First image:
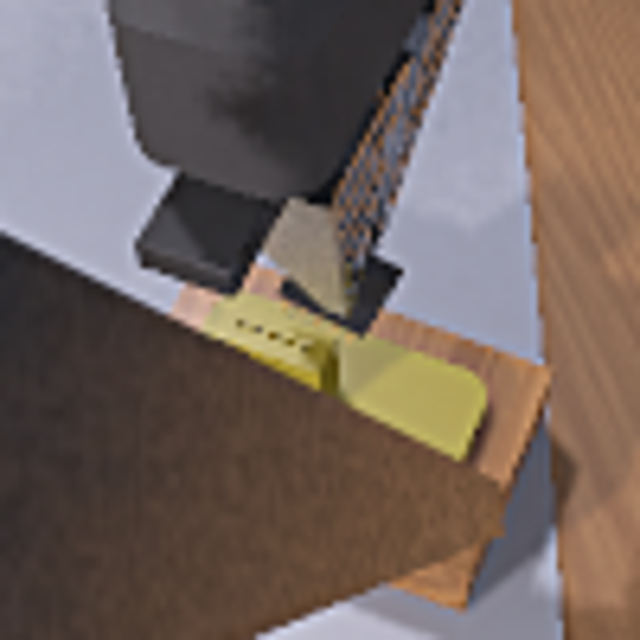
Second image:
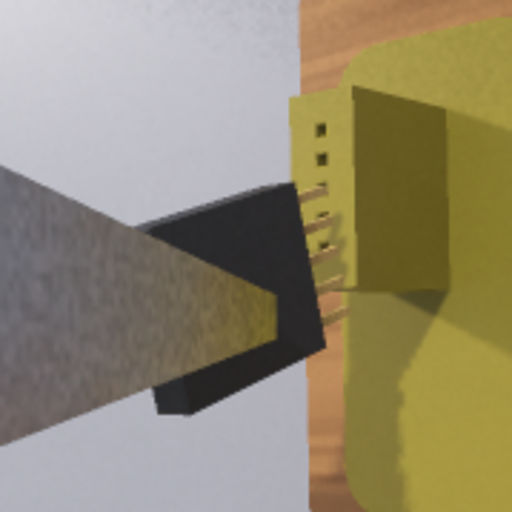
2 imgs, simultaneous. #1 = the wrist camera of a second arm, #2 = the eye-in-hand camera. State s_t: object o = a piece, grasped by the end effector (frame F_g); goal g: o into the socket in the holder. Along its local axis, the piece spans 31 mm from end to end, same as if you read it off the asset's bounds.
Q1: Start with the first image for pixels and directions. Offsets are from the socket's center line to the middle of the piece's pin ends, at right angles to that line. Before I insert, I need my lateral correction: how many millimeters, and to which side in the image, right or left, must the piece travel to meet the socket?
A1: 9 mm, left
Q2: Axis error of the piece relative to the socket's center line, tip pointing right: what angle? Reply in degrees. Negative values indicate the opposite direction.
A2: -13.6
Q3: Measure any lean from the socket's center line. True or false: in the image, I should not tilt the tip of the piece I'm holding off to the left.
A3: True
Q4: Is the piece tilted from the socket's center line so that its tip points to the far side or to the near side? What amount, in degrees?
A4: 8.1° to the far side
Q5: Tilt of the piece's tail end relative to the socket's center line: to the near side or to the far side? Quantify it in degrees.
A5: 8.1° to the near side
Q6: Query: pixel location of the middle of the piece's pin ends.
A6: [316, 323]
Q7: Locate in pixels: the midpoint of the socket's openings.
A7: [273, 335]
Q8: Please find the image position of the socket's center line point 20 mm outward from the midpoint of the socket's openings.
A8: [267, 281]
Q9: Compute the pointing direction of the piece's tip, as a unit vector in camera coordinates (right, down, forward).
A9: [-0.25, 0.25, 0.93]
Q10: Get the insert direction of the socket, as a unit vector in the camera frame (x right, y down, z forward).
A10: [-0.01, 0.37, 0.93]
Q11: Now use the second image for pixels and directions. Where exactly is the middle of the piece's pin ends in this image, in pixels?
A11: [335, 250]
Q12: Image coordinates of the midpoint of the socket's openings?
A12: [322, 189]
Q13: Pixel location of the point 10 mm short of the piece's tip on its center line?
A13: [282, 272]
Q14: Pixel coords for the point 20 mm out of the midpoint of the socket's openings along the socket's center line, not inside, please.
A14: [208, 174]
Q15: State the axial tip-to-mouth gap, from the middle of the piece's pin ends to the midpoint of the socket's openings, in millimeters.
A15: 3
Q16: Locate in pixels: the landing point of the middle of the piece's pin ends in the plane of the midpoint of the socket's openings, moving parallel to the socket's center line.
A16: [351, 252]
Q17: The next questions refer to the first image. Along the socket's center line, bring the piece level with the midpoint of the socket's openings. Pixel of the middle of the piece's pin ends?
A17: [317, 331]
